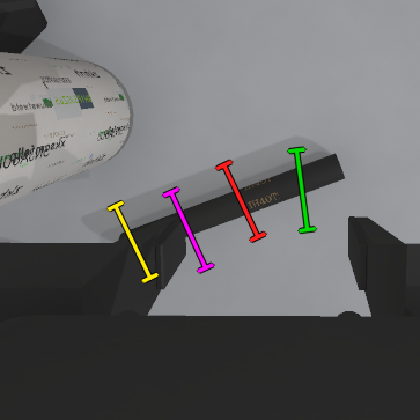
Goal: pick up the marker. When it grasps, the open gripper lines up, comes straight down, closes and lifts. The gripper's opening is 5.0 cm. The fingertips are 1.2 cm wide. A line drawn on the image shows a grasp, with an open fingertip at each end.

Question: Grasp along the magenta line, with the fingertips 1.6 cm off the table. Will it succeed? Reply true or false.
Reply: false
